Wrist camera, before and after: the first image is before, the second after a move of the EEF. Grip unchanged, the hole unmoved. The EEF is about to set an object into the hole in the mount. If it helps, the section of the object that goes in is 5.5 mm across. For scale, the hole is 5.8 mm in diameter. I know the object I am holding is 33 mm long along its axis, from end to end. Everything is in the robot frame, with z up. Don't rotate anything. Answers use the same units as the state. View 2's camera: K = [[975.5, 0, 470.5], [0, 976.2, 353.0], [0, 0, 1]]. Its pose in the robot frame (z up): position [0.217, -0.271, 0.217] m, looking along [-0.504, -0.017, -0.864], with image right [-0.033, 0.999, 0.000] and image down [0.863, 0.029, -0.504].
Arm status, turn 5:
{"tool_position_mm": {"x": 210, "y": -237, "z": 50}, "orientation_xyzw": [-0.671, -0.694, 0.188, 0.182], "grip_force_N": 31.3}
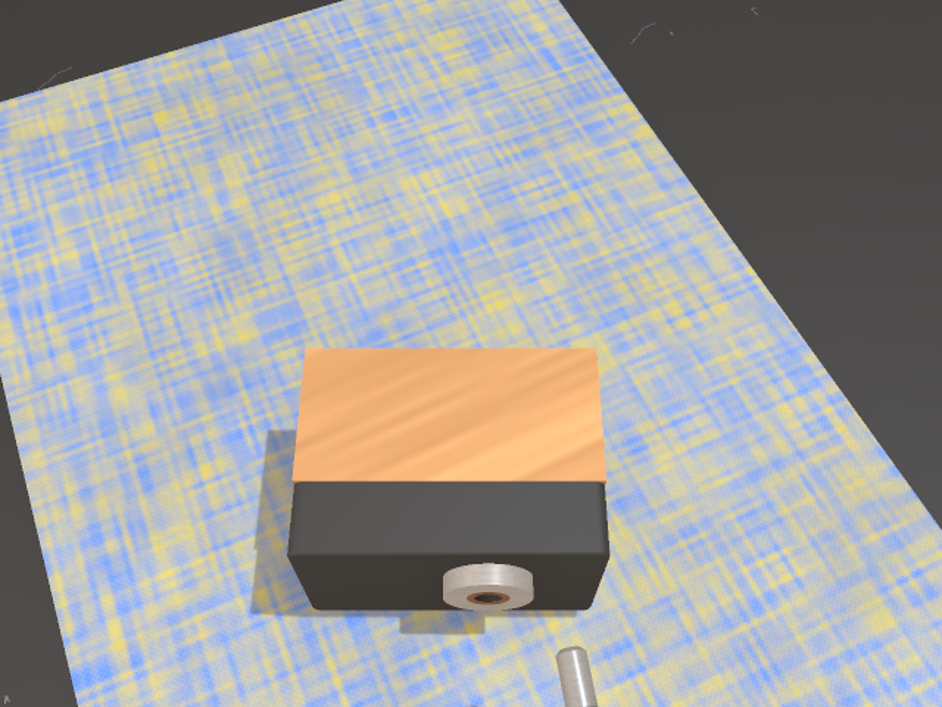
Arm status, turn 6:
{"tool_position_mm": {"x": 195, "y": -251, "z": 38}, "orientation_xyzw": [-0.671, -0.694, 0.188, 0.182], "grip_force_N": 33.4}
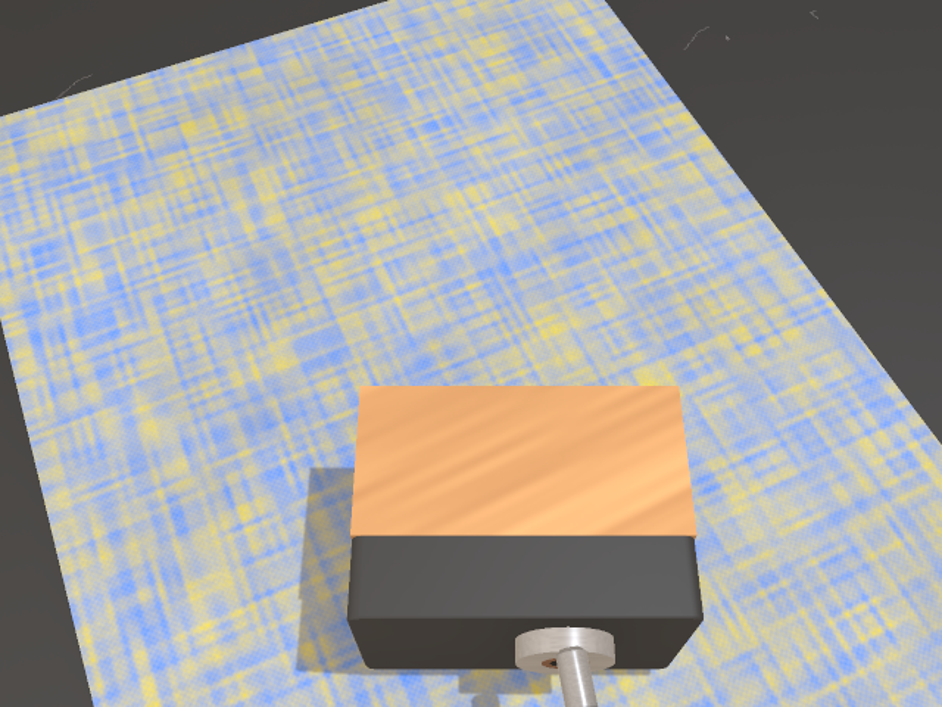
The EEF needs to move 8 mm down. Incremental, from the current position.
{"x": 0, "y": 0, "z": -8}
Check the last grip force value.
33.4 N
